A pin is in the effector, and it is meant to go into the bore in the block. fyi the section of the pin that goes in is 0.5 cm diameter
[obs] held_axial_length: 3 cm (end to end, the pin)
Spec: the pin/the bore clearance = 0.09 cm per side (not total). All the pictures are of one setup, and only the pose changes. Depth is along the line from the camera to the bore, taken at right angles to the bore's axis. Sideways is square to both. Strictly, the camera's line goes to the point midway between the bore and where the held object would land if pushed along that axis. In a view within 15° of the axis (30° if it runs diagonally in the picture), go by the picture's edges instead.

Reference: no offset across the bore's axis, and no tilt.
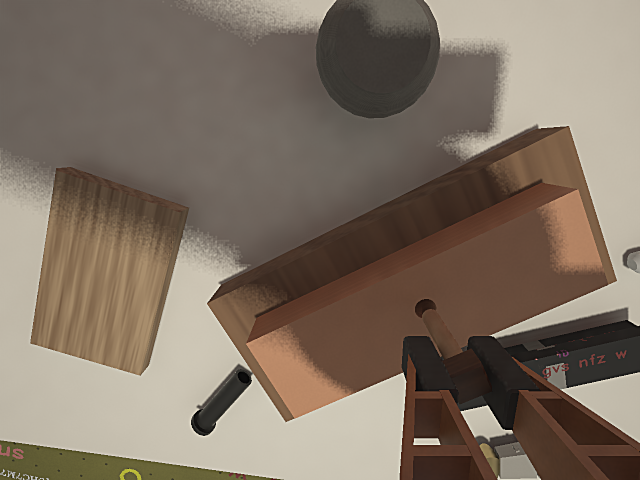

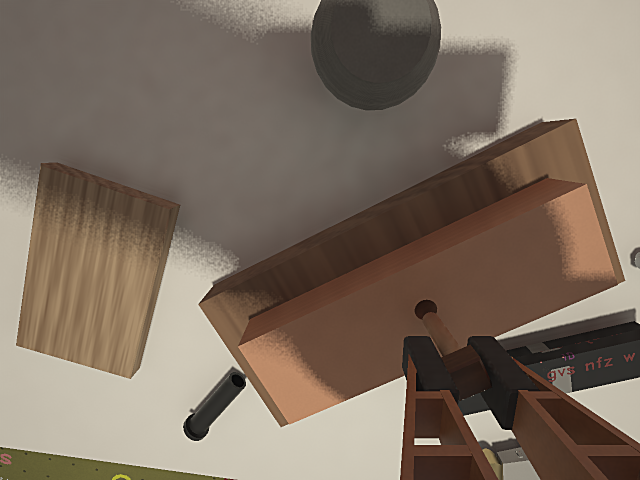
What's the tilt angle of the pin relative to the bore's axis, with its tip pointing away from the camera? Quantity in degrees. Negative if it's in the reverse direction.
+4
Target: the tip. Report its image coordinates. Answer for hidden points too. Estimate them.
(430, 319)

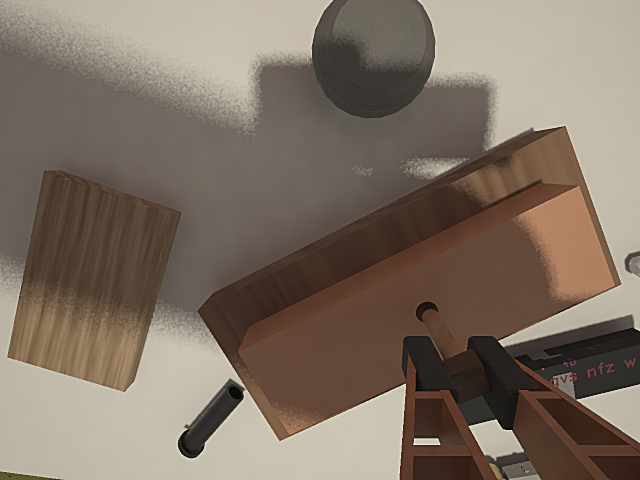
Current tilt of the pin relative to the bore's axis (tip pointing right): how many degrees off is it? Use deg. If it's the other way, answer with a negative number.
+3
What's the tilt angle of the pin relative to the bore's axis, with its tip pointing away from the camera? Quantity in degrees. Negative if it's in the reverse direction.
-3
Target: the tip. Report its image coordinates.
(430, 316)

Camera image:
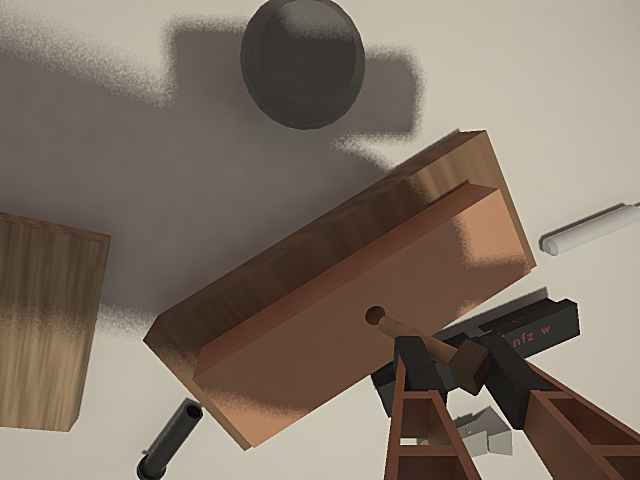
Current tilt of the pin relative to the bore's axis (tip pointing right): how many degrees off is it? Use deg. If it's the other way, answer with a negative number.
-24
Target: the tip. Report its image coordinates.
(383, 323)

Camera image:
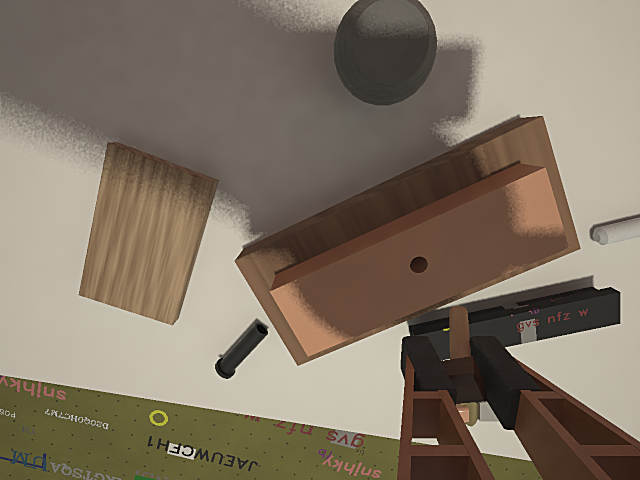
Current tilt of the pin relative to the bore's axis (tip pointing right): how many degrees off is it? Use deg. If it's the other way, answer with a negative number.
+19
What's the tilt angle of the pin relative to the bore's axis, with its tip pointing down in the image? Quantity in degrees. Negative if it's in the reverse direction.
-6
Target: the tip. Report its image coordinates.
(458, 312)

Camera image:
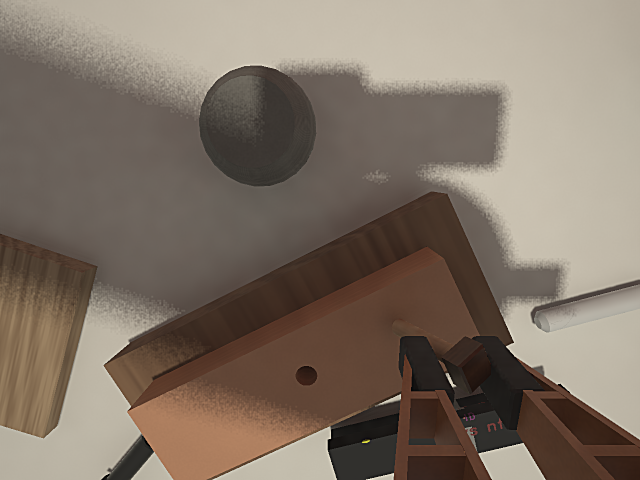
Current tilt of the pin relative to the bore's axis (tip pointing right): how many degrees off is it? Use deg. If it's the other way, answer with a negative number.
-24
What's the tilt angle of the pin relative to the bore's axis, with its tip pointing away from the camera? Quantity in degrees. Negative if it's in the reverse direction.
+3
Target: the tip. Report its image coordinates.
(398, 326)

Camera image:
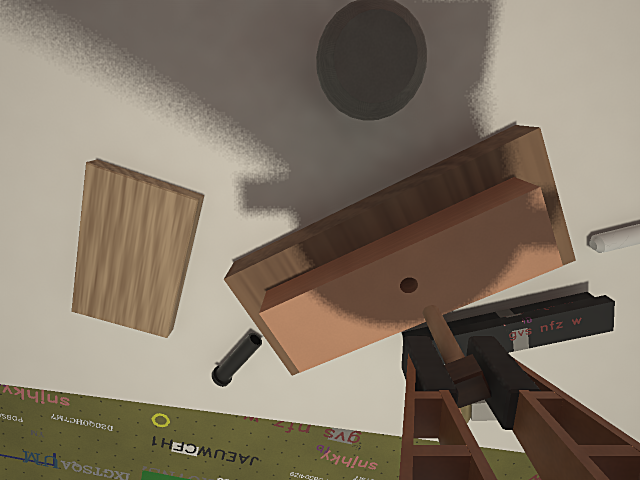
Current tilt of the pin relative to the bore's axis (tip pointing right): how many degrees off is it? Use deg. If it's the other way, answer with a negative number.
0
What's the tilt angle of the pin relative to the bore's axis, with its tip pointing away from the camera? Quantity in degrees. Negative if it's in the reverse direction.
0
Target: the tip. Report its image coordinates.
(430, 312)

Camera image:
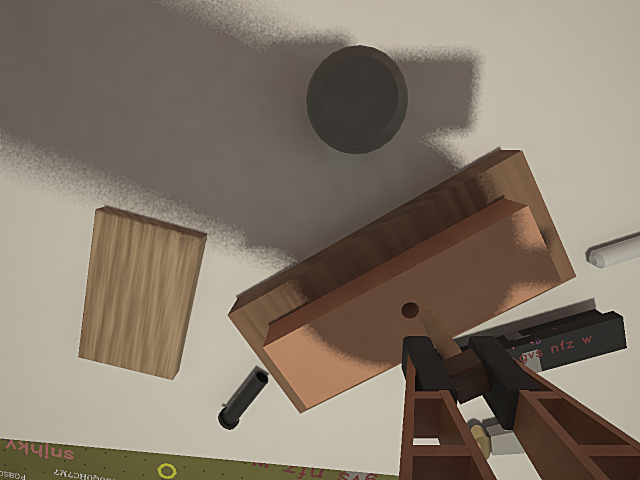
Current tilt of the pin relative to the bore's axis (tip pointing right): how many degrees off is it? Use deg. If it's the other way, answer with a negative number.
-2
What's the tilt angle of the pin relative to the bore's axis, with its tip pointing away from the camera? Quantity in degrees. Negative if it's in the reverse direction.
-1
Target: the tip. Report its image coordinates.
(427, 316)
